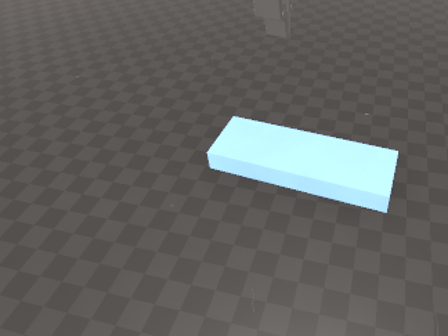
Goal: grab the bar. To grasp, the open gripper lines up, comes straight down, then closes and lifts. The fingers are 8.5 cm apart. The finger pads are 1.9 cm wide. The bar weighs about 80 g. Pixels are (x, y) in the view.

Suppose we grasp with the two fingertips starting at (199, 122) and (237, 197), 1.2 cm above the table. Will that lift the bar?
No.
